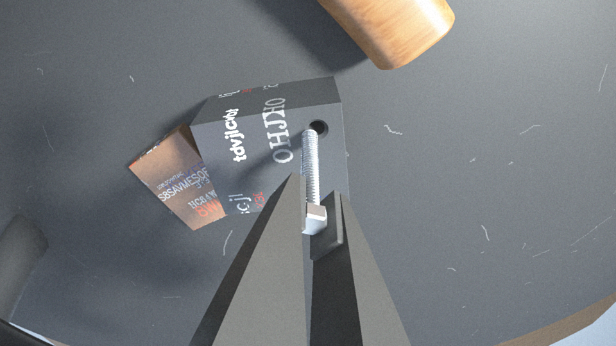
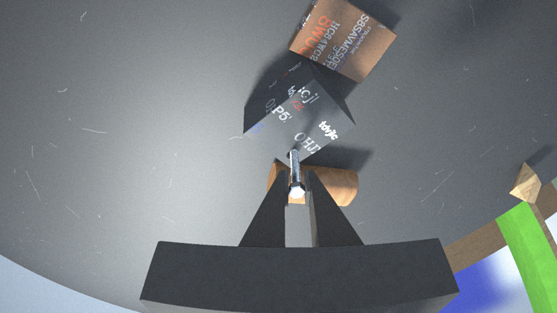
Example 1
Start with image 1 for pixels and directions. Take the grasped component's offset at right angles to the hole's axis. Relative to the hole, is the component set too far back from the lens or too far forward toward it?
Too far back from the lens, 2 mm.
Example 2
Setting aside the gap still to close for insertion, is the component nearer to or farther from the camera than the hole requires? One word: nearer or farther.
farther
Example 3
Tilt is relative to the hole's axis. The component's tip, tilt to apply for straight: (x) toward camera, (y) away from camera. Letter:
y
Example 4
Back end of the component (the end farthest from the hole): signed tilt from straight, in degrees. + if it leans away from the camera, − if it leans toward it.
10°
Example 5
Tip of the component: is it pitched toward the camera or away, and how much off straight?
Toward, 10°
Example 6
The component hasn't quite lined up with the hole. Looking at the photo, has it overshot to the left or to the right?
It has overshot to the left.
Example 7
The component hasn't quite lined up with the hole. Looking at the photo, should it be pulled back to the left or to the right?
It should be pulled back to the right.
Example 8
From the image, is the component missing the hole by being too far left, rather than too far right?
Yes
